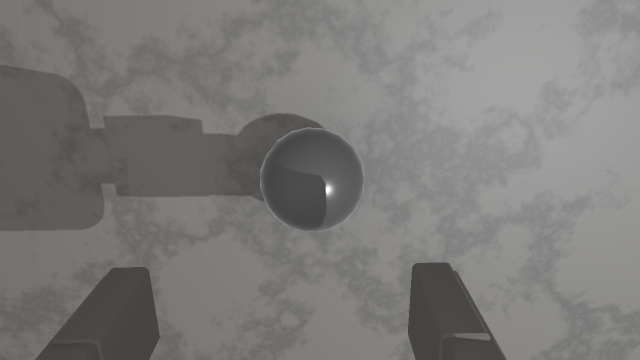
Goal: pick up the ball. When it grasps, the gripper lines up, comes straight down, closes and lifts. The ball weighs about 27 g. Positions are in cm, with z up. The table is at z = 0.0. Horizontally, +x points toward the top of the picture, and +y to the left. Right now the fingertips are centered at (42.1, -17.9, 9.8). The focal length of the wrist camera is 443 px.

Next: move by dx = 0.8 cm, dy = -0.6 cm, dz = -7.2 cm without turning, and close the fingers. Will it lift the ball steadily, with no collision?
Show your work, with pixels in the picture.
Open fingertips: (226, 182) and (391, 180)
Their height above the table: 2.7 cm
Way in: clear.
The fingers overlap it by 1.7 cm from their tips.
Width at the pads: 4.2 cm
Once gripped, the pads press on it about 10° from head-on.
Weight: about 27 g
Center of mass: (312, 180), 0.1 cm horizontally from the middle of where it's gripped
The pads can hold that.
Answer: Yes

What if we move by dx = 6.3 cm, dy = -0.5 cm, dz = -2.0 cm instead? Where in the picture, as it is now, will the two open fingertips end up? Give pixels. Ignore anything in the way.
(170, 55) and (430, 51)

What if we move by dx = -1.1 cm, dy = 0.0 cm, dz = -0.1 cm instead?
(161, 336) and (405, 332)

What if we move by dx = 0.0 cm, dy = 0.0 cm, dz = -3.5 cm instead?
(190, 242) and (389, 239)

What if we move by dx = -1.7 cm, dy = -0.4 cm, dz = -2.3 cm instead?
(197, 307) and (404, 303)

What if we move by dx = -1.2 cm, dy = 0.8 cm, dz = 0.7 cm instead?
(120, 358) and (381, 354)

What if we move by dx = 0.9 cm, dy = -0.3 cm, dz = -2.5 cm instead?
(189, 232) and (406, 229)
